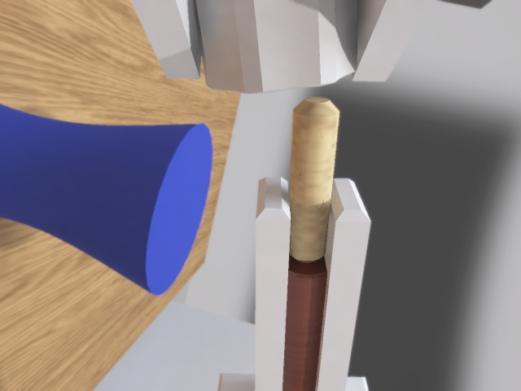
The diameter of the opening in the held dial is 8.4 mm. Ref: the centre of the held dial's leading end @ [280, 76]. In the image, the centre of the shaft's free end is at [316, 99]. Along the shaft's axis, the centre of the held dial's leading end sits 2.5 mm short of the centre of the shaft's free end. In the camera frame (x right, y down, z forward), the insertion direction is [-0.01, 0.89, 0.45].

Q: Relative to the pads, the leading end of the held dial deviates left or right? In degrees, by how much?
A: 7 degrees right
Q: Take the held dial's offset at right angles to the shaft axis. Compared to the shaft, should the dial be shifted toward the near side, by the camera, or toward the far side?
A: Toward the near side, 8 mm.
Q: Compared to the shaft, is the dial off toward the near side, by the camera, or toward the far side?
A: Toward the far side, 8 mm.
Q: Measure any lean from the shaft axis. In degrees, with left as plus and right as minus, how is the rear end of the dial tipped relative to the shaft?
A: +7°
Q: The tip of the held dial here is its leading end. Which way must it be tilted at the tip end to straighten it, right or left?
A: left
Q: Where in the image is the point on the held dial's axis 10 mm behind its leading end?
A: [276, 18]
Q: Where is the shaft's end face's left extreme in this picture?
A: [304, 99]
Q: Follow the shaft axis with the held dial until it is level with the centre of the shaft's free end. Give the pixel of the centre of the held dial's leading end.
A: [280, 89]
